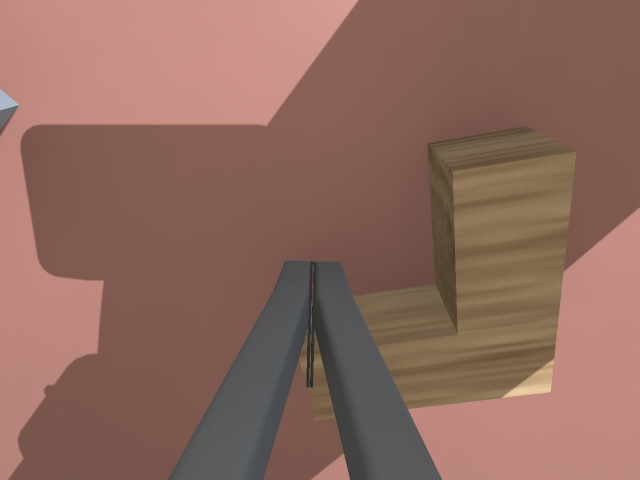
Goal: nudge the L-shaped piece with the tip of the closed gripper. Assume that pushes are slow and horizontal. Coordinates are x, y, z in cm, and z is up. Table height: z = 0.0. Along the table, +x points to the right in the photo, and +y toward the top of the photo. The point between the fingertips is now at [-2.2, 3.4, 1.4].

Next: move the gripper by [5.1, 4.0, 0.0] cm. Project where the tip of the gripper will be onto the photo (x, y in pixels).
[506, 150]

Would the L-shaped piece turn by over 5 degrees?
Yes
